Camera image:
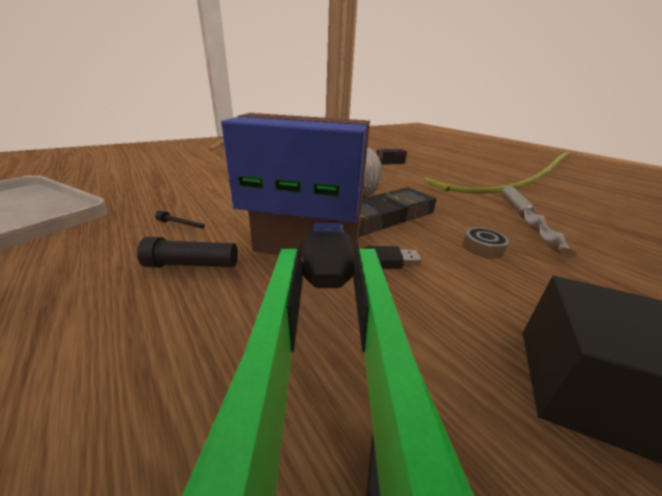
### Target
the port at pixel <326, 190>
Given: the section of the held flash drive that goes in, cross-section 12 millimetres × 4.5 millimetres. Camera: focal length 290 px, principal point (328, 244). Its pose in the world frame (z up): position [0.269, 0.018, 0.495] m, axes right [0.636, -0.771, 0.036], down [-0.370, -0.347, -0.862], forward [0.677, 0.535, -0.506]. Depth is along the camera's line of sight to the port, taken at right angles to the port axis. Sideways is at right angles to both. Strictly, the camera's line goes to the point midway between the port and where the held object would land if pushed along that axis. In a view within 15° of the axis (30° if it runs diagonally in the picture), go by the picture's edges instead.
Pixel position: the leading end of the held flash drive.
(328, 227)
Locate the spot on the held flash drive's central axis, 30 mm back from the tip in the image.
(328, 267)
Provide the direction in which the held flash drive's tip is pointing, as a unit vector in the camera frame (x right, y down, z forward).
[0.00, -0.51, 0.86]
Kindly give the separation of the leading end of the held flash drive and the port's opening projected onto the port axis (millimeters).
24.1 mm
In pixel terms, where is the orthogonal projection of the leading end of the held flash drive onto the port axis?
(314, 209)
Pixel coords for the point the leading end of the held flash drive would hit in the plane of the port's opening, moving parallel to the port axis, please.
(337, 206)
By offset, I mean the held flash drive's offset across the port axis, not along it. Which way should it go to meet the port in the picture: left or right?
Left
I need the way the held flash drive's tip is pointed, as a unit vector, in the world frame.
[0.77, 0.64, 0.01]
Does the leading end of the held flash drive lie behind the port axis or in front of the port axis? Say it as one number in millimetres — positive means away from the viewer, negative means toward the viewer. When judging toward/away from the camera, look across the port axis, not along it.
4.9
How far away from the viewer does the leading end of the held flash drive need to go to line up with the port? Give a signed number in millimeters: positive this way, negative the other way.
-4.9
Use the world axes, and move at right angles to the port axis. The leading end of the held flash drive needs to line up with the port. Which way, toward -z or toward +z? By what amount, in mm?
+z, 7.9 mm
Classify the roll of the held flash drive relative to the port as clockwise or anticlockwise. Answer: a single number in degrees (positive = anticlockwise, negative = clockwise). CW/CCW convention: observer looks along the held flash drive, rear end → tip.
2
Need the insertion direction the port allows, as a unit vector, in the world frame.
[0.88, 0.47, 0.00]
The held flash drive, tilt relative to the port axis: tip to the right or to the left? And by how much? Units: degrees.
Left, 11°
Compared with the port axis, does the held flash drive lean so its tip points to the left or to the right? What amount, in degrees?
Left, 11°
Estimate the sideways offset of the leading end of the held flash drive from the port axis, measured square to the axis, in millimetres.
9.9 mm
